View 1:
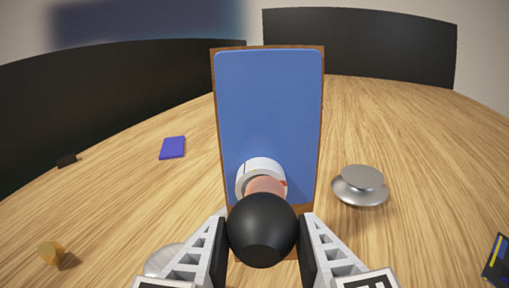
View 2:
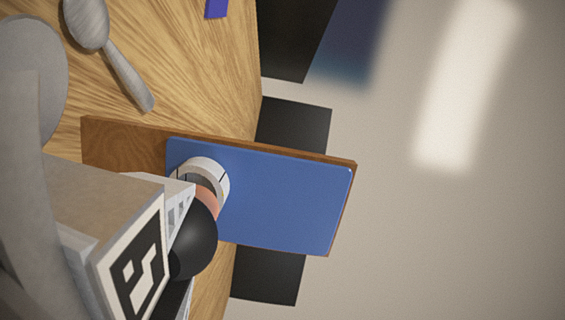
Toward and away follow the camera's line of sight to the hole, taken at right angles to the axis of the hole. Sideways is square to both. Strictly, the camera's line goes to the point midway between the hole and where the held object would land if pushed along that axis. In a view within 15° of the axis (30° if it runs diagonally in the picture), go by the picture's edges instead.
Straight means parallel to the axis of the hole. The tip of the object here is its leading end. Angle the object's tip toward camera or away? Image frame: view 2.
toward

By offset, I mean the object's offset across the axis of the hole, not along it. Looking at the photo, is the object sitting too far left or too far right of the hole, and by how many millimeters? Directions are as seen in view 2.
Too far right, 3.6 mm
